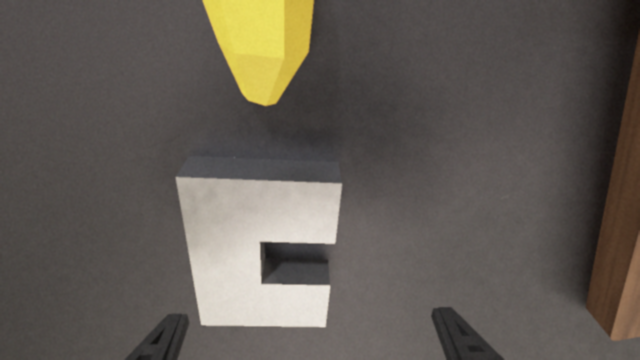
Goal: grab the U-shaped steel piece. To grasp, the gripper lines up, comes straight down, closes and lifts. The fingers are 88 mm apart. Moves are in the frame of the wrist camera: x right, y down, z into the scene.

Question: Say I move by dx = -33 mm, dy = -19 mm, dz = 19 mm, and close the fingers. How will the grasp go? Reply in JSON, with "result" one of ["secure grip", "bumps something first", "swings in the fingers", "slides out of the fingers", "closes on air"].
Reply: {"result": "secure grip"}
